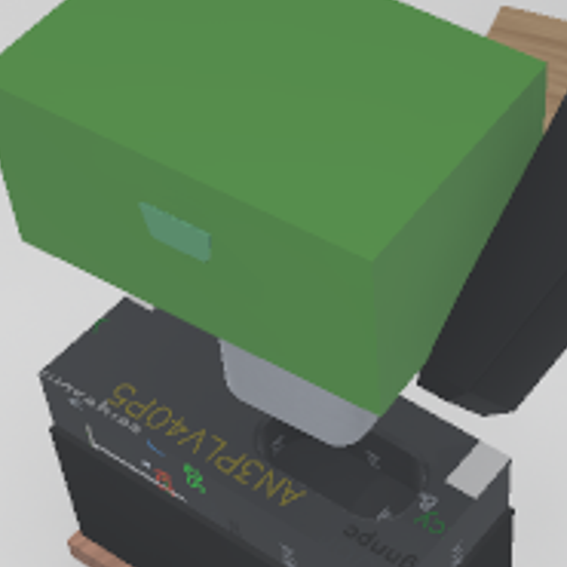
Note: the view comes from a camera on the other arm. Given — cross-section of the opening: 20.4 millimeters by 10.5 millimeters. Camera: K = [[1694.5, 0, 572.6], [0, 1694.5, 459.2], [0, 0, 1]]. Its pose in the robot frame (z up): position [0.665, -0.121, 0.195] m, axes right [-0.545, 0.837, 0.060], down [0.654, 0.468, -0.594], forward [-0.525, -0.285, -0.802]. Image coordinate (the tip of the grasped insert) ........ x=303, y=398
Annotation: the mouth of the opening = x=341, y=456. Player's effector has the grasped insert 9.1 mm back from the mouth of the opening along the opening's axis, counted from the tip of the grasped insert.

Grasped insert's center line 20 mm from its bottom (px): x=289, y=275
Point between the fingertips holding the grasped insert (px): x=267, y=298
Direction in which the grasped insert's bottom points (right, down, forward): [-0.06, 0.59, 0.80]
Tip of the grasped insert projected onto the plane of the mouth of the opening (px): x=308, y=447
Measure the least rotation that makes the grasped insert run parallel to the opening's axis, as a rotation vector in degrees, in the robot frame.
[0, 0, 0]
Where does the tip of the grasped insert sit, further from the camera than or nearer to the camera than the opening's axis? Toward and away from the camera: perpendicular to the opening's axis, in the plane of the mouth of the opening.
Further
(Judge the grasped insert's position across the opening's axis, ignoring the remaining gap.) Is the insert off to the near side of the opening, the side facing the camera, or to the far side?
far
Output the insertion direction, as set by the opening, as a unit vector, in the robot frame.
[0.00, 0.00, -1.00]
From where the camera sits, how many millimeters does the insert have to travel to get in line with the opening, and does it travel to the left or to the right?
3.6 mm, to the right
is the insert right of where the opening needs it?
no
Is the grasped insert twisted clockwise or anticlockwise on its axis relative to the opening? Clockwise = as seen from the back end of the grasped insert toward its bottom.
Anticlockwise
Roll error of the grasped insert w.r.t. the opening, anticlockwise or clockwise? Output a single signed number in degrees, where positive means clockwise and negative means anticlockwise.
-4
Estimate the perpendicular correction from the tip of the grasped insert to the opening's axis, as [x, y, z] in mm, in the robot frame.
[-1.2, 3.8, 0.0]
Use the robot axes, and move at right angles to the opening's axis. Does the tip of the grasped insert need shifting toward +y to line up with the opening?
Yes
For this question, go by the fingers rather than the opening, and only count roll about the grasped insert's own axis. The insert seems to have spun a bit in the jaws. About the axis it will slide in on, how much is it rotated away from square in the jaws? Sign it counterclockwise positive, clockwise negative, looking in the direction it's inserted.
4°
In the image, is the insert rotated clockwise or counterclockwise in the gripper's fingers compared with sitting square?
counterclockwise
